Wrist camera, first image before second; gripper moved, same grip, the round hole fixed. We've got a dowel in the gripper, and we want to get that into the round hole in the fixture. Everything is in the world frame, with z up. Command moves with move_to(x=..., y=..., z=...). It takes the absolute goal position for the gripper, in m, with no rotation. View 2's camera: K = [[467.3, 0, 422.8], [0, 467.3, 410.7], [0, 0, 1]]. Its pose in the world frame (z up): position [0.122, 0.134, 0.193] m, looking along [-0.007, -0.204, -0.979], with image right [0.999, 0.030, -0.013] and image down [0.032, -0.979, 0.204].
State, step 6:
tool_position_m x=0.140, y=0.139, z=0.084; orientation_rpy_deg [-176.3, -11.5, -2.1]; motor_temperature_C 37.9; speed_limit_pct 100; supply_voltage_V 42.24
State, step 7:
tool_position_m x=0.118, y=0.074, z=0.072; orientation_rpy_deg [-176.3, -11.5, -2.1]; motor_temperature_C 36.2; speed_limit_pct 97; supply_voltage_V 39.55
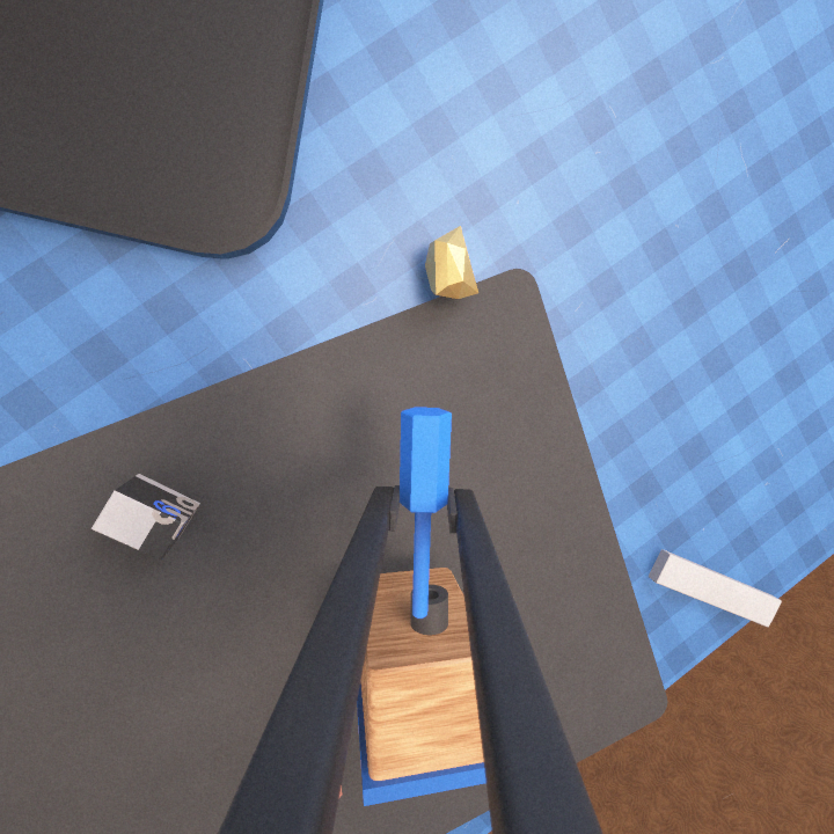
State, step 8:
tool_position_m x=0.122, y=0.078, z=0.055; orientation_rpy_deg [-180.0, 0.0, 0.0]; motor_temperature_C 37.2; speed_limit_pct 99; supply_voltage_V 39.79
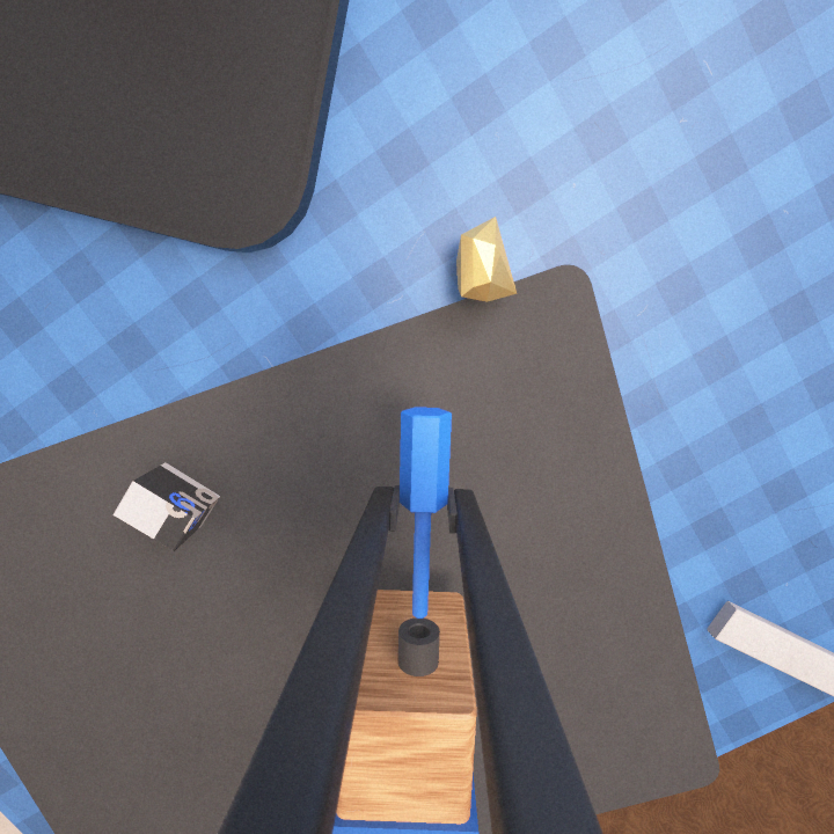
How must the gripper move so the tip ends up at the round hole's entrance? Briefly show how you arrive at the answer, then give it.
Now at x=0.122, y=0.078, z=0.055
Move by x=0.000, y=-0.006, z=0.000
x: 0.122 + 0.000 = 0.122
y: 0.078 - 0.006 = 0.072
z: 0.055 + 0.000 = 0.055
Answer: move_to(x=0.122, y=0.072, z=0.055)

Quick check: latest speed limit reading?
99%

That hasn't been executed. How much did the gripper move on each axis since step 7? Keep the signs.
x=0.004, y=0.004, z=-0.017
